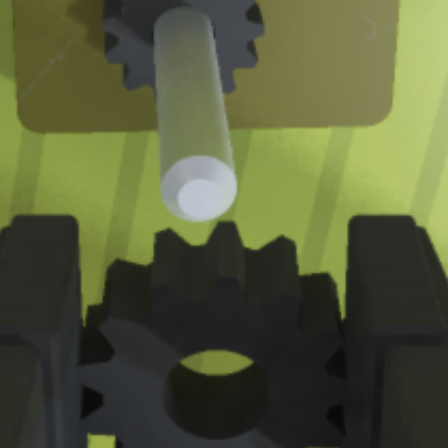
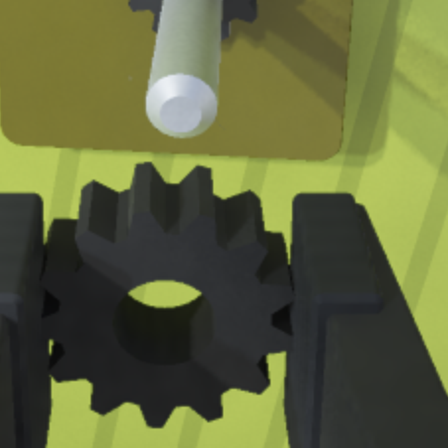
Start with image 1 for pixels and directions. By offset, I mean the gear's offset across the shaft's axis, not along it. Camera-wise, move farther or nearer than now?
Farther

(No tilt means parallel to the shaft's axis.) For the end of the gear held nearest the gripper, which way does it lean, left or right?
left
